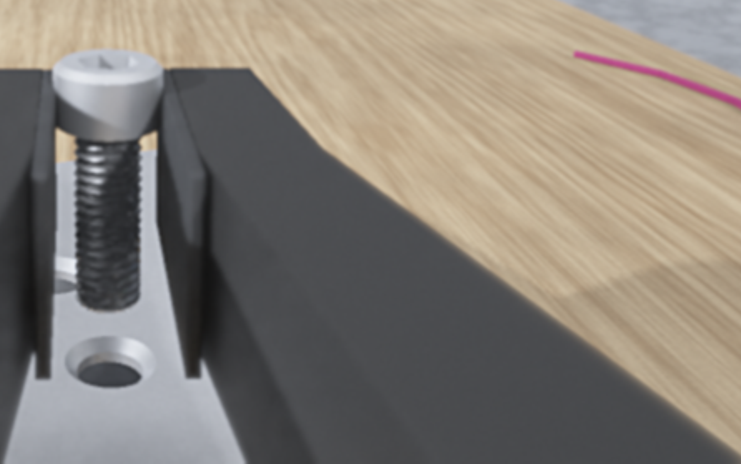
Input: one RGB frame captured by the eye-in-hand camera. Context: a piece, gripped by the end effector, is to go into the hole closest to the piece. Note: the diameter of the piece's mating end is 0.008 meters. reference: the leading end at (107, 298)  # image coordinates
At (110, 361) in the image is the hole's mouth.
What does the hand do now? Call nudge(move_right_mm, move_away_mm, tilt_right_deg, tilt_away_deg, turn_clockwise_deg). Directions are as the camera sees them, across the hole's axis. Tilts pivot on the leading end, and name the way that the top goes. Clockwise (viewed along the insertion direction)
nudge(0.3, 5.0, 0, 0, 0)
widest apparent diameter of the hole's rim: 67 px
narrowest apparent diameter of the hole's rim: 38 px
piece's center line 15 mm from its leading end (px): (108, 178)
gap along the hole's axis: 11.3 mm
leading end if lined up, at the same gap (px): (110, 277)
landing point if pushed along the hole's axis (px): (107, 384)
